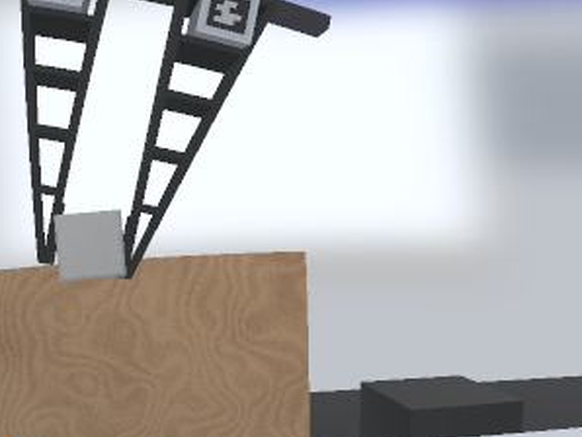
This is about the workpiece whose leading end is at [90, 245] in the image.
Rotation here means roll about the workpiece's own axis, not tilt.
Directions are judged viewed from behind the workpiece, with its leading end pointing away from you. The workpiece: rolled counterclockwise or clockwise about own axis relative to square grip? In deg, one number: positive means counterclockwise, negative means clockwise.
-16
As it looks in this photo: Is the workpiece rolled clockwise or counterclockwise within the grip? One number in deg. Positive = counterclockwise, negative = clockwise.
+16
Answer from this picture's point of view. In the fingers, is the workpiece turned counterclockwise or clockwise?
Counterclockwise
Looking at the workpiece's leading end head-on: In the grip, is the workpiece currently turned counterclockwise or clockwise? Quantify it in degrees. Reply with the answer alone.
Counterclockwise, 16°
